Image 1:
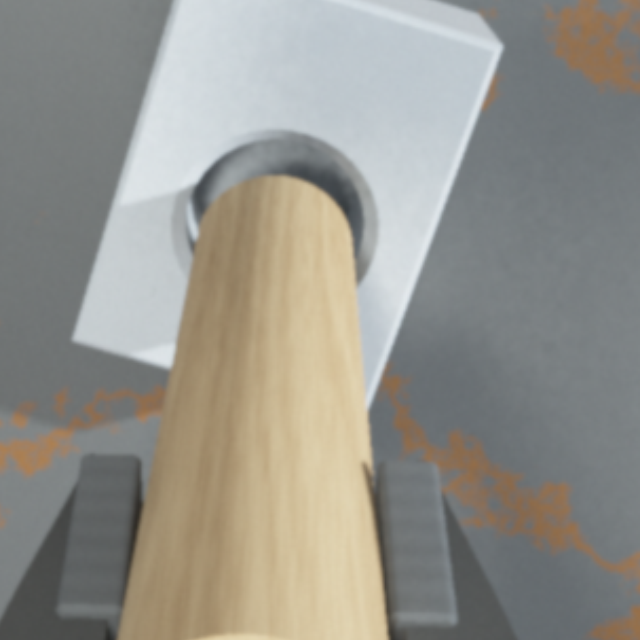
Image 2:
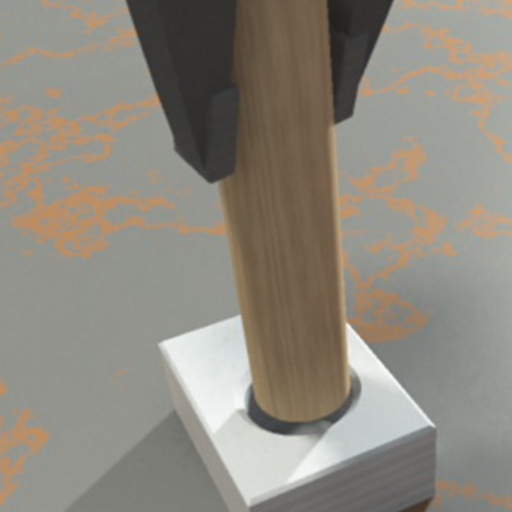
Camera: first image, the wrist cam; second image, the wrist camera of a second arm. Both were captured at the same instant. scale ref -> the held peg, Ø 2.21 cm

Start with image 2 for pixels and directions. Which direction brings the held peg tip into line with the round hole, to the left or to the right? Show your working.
Tip at [301, 386], round hole at [297, 390]
Gap along the axis ≈ 2.5 mm
Pushed straight in, it lands at [302, 394]
Its miss has a component of 4.7 px to the right
Scale that way ≈ 4.31 px/mm
Offset = 4.7 / 4.31 = 1.1 mm
Final answer: left
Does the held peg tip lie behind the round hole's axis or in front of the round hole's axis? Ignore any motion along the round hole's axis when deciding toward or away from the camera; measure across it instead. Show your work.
Image 2: tip at [301, 386], round hole at [297, 390]
Image 1: tip at [273, 249], round hole at [274, 229]
Let g be the gap along the axis, d the offset away from image 2's camera, and s the offset to the right in image 2
s ≈ 1.1 mm
In image 2 it looks 0.7 mm out along the axis: 0.74 g + 0.67 d = 0.7
In image 1 it looks 2.8 mm out along the axis: 0.35 g - 0.74 d + 0.58 s = 2.8
Solving: g = 2.5 mm, d = -1.7 mm
Final answer: in front
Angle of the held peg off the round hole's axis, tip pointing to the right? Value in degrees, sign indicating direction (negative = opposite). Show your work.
Tip at [301, 386]
50 mm back along its center line: [280, 198]
If it were straight, that would be at [278, 193]
The difference has a component of 0.9 px to the right
At about 5.28 px/mm, that's 0.9 / 5.28 = 0.2 mm
Its rear end leans asin(0.2 / 50) = 0° that way
Final answer: 0
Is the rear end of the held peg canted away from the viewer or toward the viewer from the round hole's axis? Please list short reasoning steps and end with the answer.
If it were straight, the held peg would be seen about 48° from end-on
It's seen about 45° from end-on
Its rear end leans 48 - 45 = 3° toward the viewer, so its tip points away from the viewer
Final answer: toward
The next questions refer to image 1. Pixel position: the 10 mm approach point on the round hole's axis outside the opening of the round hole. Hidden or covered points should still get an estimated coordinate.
[275, 255]
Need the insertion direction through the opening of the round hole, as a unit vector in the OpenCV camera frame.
[0.02, -0.28, 0.96]
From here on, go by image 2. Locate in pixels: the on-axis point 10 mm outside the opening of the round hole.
[293, 357]
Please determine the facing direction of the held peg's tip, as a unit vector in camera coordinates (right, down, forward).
[0.05, 0.70, 0.71]
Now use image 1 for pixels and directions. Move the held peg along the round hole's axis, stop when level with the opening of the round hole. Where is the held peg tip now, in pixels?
[273, 242]
